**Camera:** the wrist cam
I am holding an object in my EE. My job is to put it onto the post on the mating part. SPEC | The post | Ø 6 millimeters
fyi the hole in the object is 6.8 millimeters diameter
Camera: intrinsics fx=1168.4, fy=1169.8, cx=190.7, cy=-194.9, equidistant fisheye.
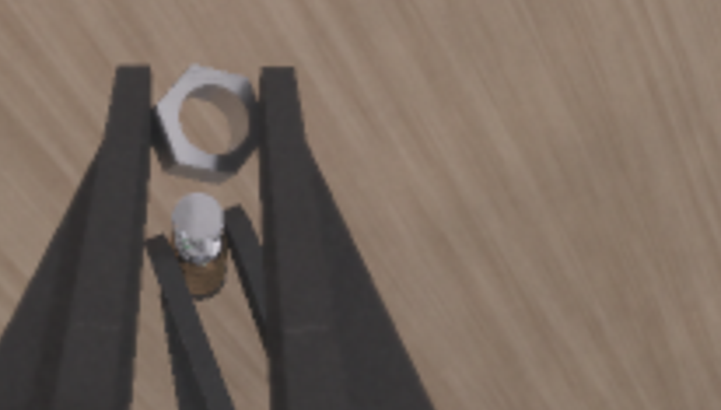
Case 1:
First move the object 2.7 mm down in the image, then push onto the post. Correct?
No. Swing the object's rear end 18° left, pivoting on its leading end. Then make that move, and slide it straight on.
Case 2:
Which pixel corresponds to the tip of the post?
(197, 215)
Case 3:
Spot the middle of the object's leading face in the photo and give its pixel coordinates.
(197, 132)
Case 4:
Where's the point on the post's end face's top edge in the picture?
(197, 191)
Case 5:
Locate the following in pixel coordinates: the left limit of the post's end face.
(172, 215)
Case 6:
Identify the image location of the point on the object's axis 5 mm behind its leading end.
(213, 119)
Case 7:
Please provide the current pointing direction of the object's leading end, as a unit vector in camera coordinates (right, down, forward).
[-0.30, 0.49, 0.82]
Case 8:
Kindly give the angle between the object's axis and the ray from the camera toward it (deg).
23°
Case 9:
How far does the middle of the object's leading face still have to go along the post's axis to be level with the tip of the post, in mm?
Unclear when looking along the axis: about 18 to 33 mm. A side view would settle it.
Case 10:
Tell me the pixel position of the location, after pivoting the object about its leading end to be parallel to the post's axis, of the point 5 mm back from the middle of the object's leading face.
(196, 117)
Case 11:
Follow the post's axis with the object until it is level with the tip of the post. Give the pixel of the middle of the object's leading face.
(198, 192)
